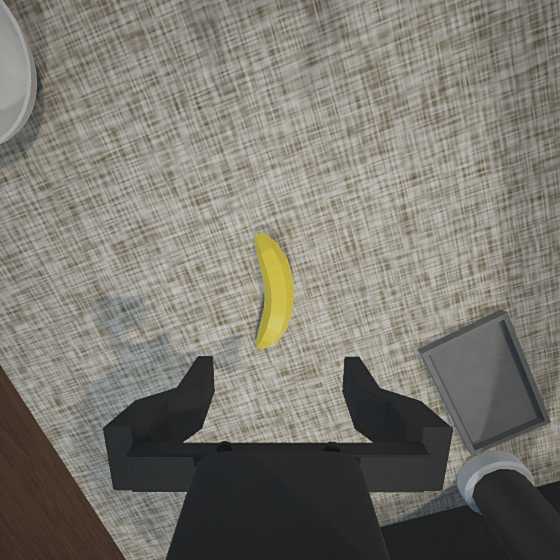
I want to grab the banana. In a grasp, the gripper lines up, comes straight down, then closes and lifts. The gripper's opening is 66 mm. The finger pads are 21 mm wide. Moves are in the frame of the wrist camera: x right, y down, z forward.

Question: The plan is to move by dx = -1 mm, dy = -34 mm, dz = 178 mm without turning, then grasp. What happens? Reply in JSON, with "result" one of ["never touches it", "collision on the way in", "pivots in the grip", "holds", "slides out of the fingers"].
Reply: {"result": "holds"}

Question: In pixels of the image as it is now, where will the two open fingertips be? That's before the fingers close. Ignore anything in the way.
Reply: (248, 292) and (308, 292)

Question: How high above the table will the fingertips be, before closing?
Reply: 11 mm
